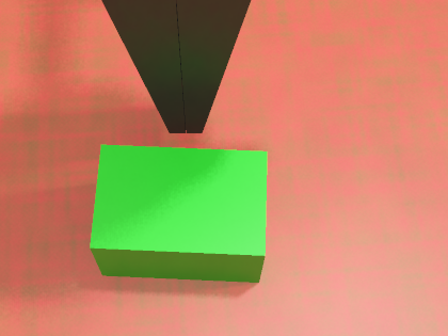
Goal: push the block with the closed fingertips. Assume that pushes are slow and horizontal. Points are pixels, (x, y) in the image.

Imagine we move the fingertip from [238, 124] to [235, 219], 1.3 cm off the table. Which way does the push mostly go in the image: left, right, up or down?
down

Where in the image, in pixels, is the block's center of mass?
[182, 215]

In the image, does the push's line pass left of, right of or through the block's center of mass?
Right of it

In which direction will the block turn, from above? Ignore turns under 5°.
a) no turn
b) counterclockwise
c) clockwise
c
